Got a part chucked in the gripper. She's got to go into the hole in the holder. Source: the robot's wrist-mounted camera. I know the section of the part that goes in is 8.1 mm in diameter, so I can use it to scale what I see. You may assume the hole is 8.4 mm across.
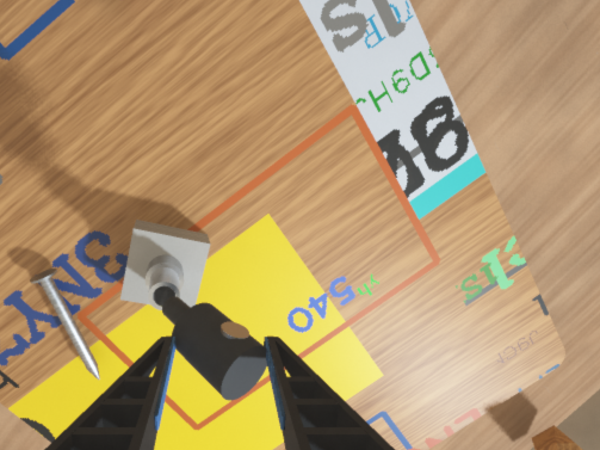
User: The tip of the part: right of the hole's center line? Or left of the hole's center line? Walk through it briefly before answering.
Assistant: Tip at (171, 305), hole at (164, 296)
Gap along the axis ≈ 9.3 mm
Pushed straight in, it lands at (171, 295)
Its miss has a component of 6.7 px right
Scale that way ≈ 2.66 px/mm
Offset = 6.7 / 2.66 = 2.5 mm
So: right
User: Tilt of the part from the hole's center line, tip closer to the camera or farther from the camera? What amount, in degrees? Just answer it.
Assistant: closer, 10°
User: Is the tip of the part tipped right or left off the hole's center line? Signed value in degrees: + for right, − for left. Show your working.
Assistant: Tip at (171, 305)
30 mm back along its center line: (225, 354)
If it were straight, that would be at (171, 352)
The difference has a component of 55.2 px right
At about 3.38 px/mm, that's 55.2 / 3.38 = 16.3 mm
Its back end leans asin(16.3 / 30) = 33° that way, so its tip points left
So: -33
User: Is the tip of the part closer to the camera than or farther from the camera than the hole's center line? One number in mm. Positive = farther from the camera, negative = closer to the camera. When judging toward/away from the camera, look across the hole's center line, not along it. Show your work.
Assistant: Tip at (171, 305), hole at (164, 296)
Gap along the axis ≈ 9.3 mm
Pushed straight in, it lands at (171, 295)
Its miss has a component of 1.4 px closer to the camera
Scale that way ≈ 2.41 px/mm
Offset = 1.4 / 2.41 = 0.6 mm
So: -0.6
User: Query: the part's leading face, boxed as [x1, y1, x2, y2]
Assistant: [161, 296, 180, 315]
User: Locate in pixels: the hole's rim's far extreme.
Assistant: (164, 306)
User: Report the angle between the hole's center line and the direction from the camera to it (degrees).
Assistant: 25°
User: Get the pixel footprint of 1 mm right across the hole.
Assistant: 2.7
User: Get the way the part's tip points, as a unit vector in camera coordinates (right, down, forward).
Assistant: [-0.63, -0.42, 0.65]
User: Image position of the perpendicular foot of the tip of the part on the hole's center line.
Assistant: (163, 307)
